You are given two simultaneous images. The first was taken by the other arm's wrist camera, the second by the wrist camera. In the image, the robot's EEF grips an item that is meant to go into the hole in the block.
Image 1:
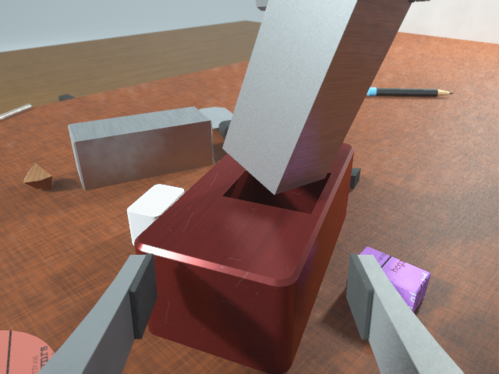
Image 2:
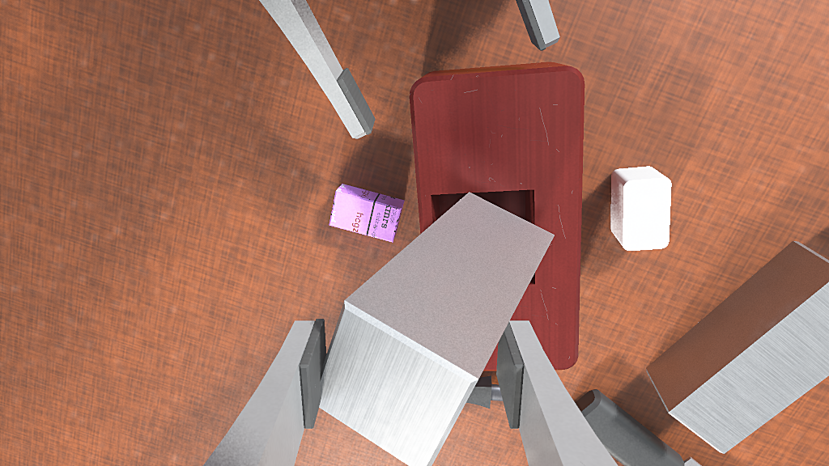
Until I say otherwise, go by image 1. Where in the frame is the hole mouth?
(279, 184)

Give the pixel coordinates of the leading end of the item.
(273, 165)

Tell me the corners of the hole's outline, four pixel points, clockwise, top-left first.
(254, 160), (331, 173), (310, 214), (222, 196)

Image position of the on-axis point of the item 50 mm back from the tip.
(318, 54)

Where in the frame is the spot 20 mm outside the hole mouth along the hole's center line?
(281, 141)

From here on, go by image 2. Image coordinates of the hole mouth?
(483, 240)

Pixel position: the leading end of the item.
(493, 250)

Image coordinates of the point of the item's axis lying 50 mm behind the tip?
(444, 315)

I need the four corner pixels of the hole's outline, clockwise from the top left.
(430, 194), (534, 189), (535, 284), (437, 287)

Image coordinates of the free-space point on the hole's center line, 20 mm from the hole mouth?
(485, 260)

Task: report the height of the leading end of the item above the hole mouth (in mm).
7.8 mm

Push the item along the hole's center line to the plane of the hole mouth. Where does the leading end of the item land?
(492, 242)

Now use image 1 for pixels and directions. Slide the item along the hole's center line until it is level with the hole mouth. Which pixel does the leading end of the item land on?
(273, 181)

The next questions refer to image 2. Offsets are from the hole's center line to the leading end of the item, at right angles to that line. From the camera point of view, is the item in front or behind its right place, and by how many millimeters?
Behind, 1.2 mm

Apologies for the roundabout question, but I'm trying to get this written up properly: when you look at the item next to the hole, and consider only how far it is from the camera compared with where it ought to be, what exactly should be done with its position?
Move it closer to the camera

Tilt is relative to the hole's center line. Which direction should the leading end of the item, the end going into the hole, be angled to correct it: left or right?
left

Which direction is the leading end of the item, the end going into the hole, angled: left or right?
right

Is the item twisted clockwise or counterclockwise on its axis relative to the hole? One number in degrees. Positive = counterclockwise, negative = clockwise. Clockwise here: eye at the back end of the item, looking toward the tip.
-25.3

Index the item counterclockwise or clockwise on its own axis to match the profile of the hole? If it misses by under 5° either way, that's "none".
counterclockwise

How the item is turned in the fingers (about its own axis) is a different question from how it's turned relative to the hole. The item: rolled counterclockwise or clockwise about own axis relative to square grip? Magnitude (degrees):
clockwise, 20.1°

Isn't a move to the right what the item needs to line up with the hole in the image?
No

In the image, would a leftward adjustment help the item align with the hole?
Yes
